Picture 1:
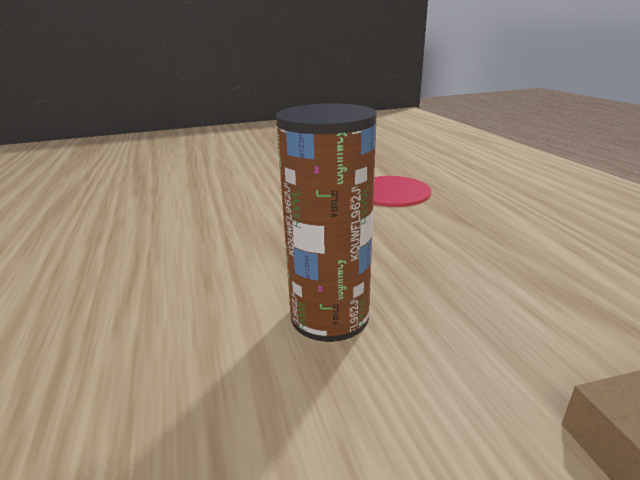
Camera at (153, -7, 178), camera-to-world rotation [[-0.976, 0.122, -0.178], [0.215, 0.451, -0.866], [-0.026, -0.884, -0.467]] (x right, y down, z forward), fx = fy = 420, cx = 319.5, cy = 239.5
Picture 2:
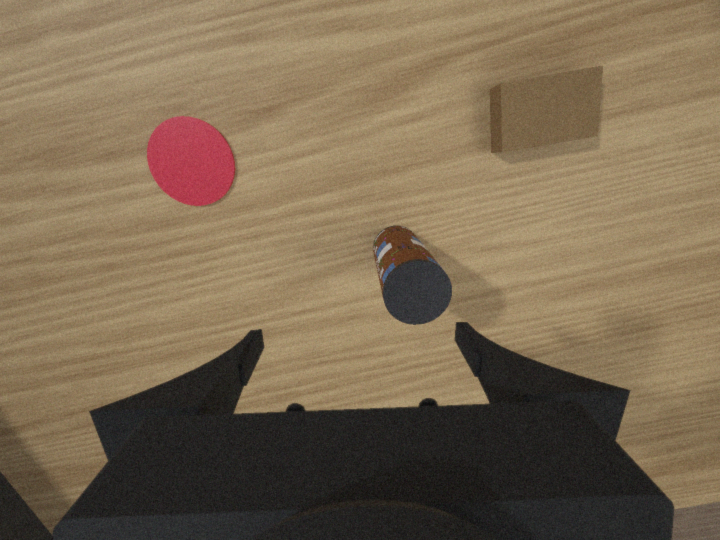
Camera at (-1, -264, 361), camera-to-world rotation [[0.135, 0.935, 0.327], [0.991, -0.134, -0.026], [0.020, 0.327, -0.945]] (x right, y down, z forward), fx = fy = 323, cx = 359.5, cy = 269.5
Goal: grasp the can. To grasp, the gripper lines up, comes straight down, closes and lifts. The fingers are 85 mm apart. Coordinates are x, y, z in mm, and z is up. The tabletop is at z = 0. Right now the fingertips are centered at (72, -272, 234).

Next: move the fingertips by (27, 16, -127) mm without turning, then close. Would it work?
No
